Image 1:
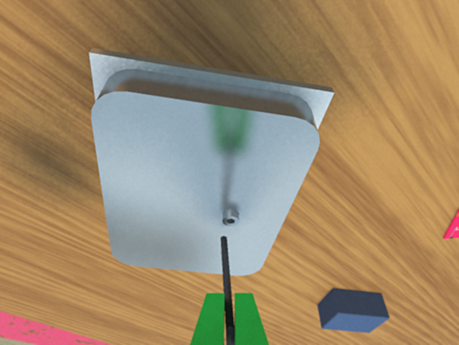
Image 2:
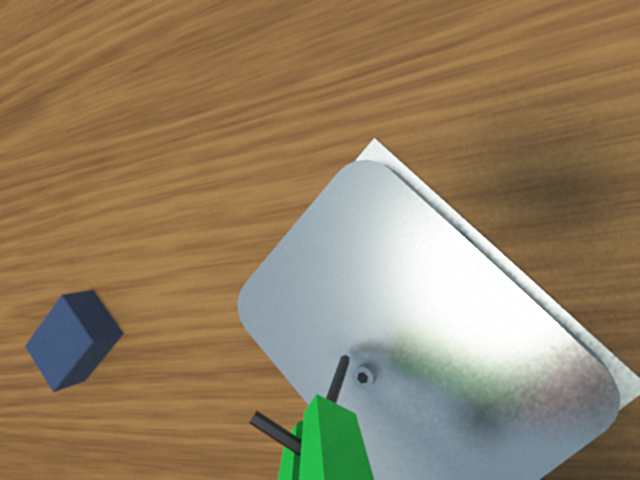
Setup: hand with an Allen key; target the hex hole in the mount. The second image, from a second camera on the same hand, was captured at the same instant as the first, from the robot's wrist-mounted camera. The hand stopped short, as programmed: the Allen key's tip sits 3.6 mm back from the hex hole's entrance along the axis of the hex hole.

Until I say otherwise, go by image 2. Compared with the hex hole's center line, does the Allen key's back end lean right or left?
Right

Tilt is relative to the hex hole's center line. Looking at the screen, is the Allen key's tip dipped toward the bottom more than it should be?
No

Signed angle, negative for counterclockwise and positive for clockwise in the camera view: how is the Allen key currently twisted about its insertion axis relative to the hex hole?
-10°

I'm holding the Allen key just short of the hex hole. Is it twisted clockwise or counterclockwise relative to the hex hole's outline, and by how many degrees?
Counterclockwise, 10 degrees.

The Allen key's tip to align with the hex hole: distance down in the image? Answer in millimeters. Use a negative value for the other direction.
+6.7

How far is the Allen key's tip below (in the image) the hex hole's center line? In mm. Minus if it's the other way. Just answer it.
-6.7
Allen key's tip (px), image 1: (223, 238)
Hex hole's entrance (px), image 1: (230, 221)
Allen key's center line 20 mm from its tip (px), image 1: (226, 272)
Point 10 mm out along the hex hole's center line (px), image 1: (230, 241)
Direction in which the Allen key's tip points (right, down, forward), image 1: [-0.06, -0.49, 0.87]
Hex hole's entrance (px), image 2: (362, 378)
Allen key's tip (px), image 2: (345, 358)
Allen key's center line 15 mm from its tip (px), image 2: (337, 383)
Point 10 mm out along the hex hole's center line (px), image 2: (352, 387)
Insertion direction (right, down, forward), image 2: [0.40, -0.02, 0.92]
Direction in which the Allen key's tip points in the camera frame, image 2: [0.22, -0.23, 0.95]
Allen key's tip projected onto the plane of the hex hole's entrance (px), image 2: (349, 356)
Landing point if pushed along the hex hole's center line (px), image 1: (223, 231)

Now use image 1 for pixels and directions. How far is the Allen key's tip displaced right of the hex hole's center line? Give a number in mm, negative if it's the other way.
-2.9

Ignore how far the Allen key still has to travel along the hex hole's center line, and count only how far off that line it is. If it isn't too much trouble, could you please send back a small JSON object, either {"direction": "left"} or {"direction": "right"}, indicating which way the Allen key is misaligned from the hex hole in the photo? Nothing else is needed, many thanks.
{"direction": "left"}

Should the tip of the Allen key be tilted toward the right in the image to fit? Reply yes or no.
yes

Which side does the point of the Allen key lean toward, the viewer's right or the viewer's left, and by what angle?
The viewer's left, 4°
